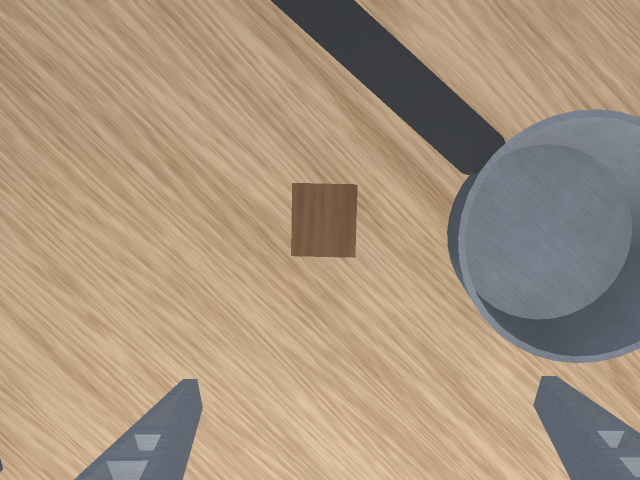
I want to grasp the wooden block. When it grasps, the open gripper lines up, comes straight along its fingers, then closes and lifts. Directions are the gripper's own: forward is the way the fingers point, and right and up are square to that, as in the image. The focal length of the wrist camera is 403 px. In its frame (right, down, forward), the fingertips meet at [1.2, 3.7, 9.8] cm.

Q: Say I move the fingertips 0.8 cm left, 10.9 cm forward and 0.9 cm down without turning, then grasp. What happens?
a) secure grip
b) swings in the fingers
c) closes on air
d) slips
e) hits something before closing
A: a

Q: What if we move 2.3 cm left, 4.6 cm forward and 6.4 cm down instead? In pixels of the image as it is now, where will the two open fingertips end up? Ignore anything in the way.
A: [197, 423] and [394, 422]

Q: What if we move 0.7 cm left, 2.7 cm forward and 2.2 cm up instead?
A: [188, 262] and [481, 258]

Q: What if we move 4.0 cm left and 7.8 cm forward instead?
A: [155, 251] and [351, 248]

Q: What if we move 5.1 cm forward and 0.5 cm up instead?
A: [237, 272] and [470, 269]

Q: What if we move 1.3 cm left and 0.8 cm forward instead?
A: [160, 369] and [472, 366]

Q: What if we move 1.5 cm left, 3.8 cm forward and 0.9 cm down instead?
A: [190, 327] and [431, 325]

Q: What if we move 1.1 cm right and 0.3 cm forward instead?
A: [245, 384] and [574, 381]
